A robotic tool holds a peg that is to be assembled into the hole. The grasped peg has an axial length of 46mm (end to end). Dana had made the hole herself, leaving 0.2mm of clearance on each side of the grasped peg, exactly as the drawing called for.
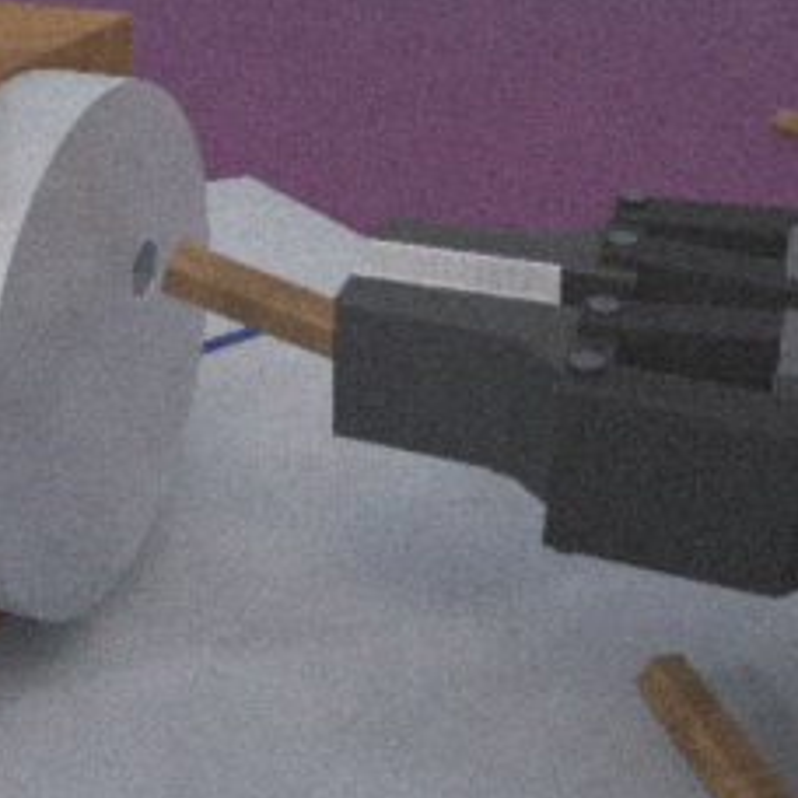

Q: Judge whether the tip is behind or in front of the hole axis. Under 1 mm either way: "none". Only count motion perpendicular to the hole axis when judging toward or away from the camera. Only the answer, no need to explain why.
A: In front
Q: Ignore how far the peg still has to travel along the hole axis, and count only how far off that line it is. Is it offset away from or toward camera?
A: Toward
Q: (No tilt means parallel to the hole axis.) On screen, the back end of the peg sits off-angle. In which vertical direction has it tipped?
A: Down
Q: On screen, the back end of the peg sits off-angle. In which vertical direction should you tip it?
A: Up
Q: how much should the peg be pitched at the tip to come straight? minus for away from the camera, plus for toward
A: -8°
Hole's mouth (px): (145, 270)
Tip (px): (173, 266)
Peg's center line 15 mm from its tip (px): (261, 300)
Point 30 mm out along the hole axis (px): (323, 298)
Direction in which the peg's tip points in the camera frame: [-0.91, -0.35, 0.22]
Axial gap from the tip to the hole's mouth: 6 mm
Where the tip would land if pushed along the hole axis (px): (136, 260)
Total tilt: 15 degrees
